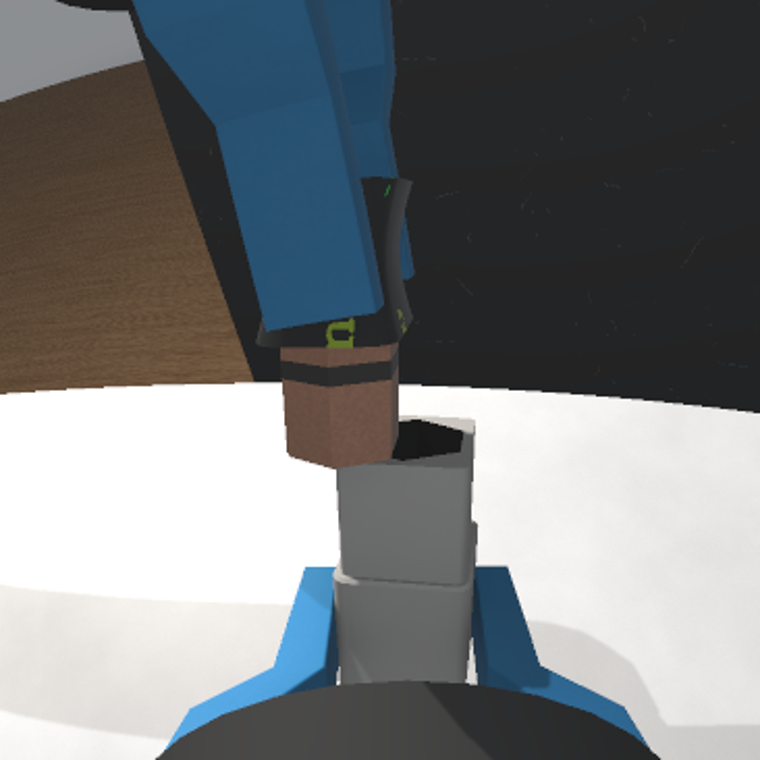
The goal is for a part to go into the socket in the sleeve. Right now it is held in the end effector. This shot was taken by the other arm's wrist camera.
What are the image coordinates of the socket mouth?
(410,438)
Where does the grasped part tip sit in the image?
(344,448)
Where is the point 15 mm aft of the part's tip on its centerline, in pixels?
(341,361)
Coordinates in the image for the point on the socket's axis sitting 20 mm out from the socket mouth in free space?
(410,326)
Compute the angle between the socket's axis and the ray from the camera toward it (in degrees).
69
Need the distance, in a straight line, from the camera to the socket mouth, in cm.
12.3 cm
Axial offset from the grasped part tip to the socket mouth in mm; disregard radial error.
0 mm
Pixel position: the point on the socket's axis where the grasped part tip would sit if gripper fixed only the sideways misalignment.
(410,436)
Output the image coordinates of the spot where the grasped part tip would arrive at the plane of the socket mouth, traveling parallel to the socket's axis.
(344,450)
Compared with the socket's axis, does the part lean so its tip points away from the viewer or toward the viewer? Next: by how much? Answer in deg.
1° toward
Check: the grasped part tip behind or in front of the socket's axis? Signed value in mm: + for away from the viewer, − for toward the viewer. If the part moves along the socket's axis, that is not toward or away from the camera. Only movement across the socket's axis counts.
-5
